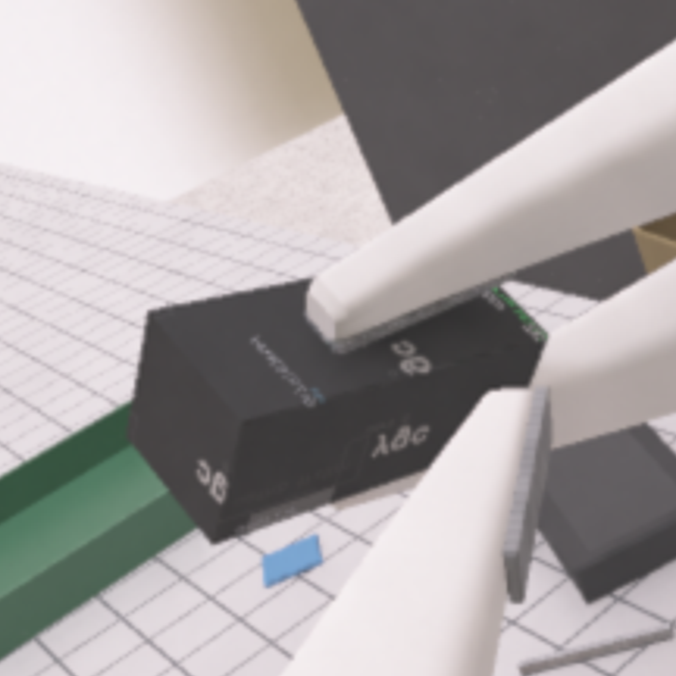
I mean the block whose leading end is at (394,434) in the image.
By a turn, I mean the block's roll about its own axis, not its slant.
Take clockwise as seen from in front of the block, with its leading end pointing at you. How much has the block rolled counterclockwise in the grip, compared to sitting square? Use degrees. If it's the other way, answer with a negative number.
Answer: -13
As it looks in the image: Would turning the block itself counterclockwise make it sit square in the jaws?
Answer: yes
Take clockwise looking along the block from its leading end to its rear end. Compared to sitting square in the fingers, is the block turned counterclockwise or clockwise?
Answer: clockwise
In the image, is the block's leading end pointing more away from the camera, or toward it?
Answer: toward
